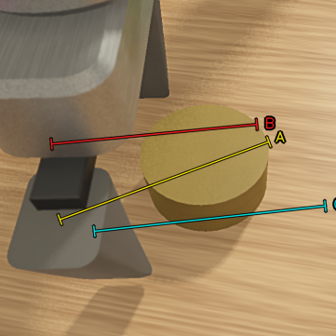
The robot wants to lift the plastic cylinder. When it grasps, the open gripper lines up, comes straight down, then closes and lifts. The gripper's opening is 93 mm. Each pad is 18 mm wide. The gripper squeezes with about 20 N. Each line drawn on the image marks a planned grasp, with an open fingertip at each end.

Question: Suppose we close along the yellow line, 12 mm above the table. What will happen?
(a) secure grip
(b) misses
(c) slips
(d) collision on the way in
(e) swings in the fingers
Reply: a
